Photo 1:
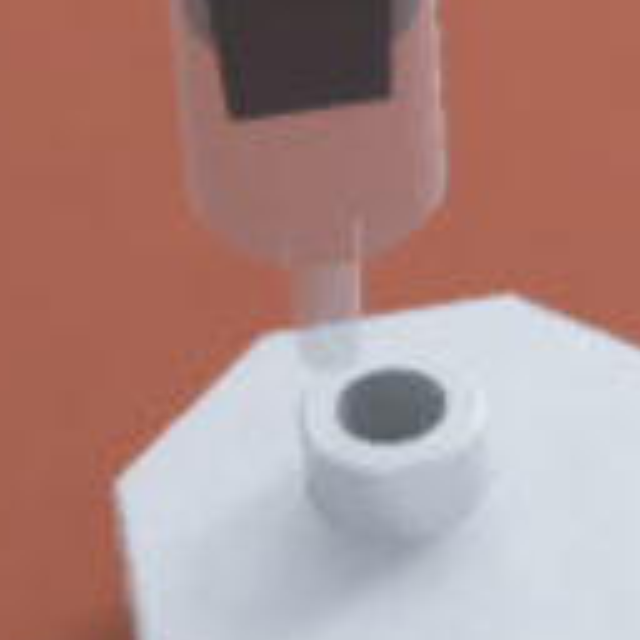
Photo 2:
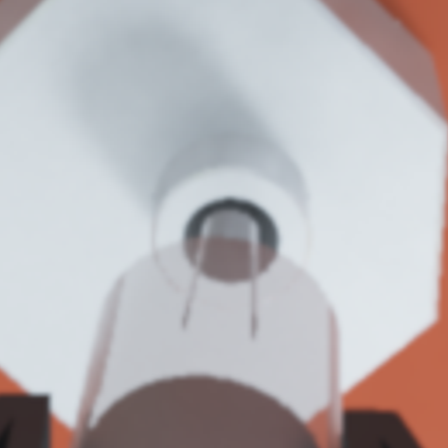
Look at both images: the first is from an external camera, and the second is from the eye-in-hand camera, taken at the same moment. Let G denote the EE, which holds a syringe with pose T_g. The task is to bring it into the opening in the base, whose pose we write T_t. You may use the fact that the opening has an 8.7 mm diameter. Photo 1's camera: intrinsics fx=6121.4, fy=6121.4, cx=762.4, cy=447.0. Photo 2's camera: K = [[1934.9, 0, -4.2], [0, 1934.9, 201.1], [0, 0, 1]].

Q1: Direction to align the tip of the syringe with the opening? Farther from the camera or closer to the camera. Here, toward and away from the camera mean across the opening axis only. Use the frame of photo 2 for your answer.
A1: farther

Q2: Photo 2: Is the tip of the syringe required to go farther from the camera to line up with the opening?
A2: yes

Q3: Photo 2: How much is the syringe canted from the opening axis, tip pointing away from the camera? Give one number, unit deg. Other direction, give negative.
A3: -1

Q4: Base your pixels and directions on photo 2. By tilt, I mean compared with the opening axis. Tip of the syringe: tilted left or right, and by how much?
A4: Right by 3°
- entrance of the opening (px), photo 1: (391, 406)
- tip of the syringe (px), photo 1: (330, 351)
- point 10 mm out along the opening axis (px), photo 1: (380, 308)
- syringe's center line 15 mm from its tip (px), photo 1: (319, 206)
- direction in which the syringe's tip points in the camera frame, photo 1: [0.01, 0.70, 0.72]
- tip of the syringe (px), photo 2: (230, 233)
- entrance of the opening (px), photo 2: (231, 241)
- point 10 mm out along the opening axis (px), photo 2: (230, 295)
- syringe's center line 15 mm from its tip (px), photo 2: (219, 324)
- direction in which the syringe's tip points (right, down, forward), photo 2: [0.16, -0.46, 0.87]
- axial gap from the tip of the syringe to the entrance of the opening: 6.6 mm
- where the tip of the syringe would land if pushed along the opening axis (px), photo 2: (230, 199)
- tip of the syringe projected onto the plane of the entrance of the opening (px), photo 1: (337, 416)

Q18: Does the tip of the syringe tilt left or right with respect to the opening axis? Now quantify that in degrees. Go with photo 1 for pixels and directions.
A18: 1° left

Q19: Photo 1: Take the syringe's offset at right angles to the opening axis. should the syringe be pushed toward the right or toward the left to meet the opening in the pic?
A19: toward the right
